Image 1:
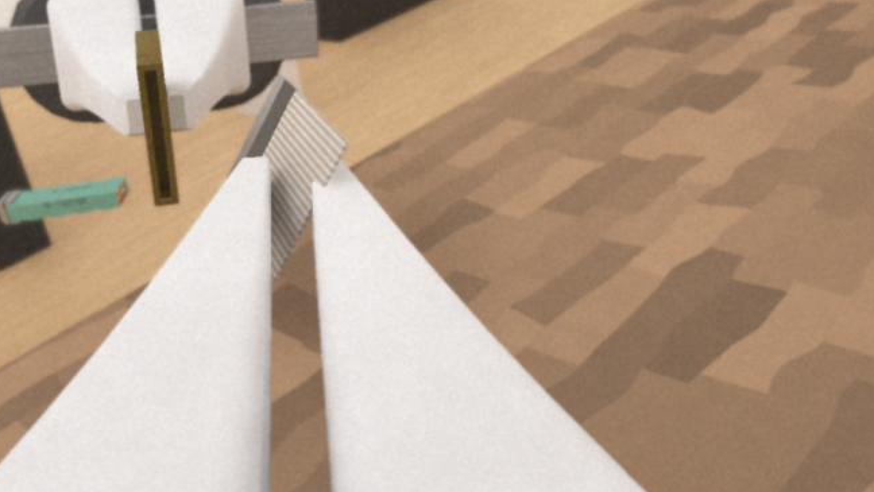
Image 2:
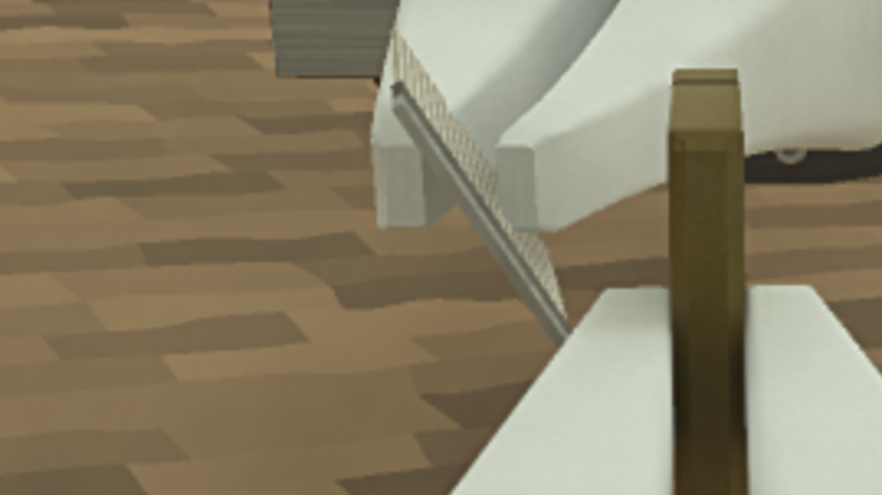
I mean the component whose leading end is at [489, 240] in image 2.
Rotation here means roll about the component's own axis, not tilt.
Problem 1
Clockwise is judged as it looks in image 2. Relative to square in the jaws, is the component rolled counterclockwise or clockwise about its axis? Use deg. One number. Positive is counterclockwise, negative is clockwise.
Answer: 30.0
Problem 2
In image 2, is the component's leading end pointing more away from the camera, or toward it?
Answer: toward
